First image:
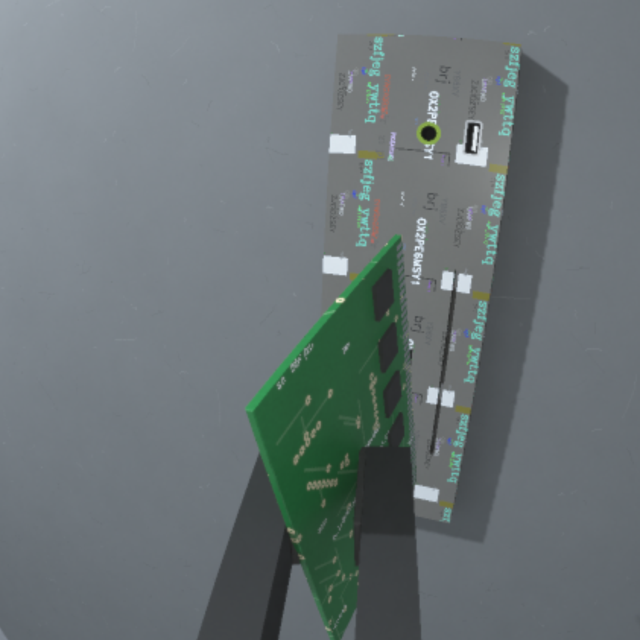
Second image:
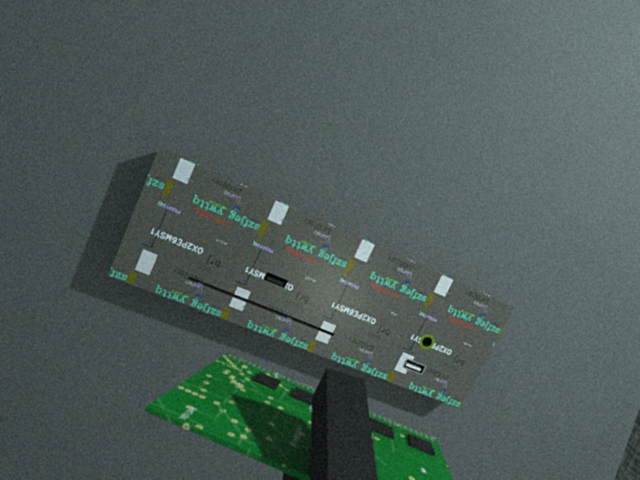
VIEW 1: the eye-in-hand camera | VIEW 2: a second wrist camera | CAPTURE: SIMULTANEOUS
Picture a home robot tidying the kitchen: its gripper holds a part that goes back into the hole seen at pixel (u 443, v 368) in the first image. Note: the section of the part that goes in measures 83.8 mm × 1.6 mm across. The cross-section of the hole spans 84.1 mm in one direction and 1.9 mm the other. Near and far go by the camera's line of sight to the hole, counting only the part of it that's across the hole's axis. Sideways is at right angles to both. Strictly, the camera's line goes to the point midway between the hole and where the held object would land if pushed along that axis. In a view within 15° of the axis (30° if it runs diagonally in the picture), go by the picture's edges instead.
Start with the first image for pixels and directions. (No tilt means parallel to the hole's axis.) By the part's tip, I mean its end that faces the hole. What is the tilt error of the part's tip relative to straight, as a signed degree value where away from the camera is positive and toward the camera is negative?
-19°
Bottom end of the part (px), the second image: [328, 396]
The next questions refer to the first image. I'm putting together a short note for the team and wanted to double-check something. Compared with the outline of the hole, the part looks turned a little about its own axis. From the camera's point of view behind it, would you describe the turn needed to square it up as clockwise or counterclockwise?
Clockwise
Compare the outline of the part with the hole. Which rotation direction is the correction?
Clockwise
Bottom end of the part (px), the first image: [408, 377]
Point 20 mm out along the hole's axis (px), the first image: [435, 386]
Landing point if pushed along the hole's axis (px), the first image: [449, 308]
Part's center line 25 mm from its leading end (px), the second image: [322, 420]
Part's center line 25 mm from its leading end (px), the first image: [373, 439]
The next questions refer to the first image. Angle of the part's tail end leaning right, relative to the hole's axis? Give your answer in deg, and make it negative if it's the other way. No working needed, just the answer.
-1
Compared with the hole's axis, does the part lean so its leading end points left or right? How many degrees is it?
1 deg right
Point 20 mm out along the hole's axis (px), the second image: [263, 320]
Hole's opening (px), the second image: [263, 307]
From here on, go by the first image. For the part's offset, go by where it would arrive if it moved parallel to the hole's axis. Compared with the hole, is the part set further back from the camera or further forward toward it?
Further forward
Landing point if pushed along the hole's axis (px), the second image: [308, 323]
